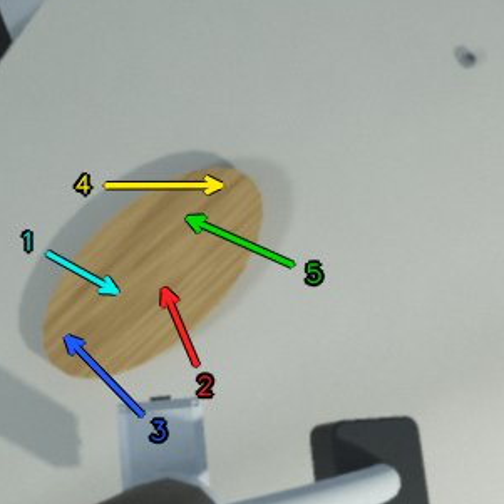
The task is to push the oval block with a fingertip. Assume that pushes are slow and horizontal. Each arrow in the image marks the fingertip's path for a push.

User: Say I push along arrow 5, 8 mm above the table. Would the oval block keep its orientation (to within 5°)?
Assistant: No
